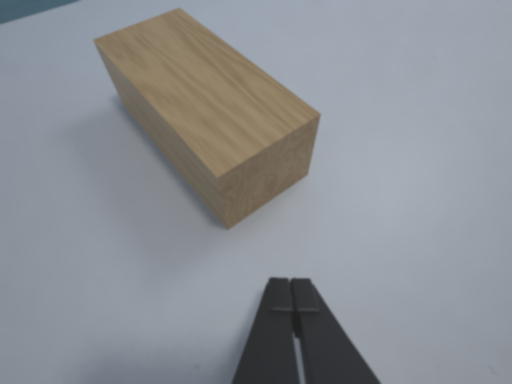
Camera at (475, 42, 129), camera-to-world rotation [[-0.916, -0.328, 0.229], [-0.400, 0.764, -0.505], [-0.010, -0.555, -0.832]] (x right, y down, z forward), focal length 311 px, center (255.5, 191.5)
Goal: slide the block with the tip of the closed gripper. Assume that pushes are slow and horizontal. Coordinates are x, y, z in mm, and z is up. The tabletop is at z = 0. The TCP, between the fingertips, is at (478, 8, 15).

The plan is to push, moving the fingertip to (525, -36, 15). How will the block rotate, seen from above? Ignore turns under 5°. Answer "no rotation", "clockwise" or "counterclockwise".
no rotation
